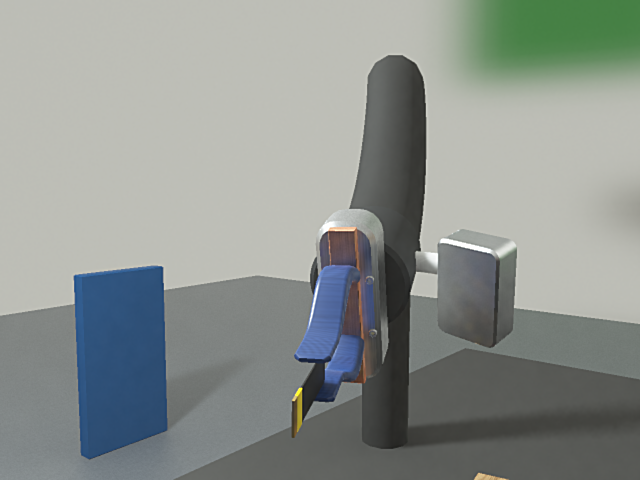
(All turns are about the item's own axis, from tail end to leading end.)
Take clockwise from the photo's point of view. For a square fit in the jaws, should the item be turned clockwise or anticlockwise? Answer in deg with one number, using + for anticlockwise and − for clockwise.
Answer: 5.7
